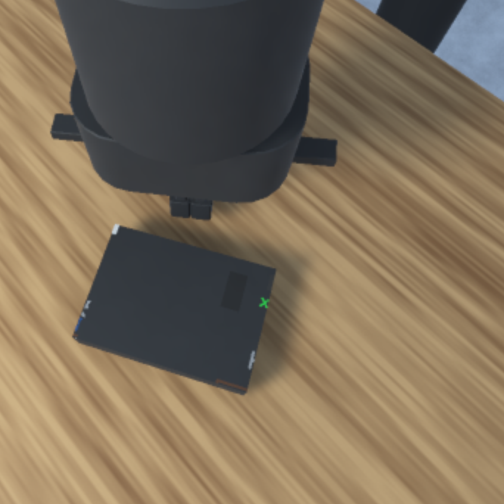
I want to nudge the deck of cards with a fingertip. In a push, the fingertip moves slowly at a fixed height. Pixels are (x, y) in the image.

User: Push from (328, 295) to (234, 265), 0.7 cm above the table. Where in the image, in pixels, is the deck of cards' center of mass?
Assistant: (176, 306)

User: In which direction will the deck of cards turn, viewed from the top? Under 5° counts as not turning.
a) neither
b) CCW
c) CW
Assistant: b
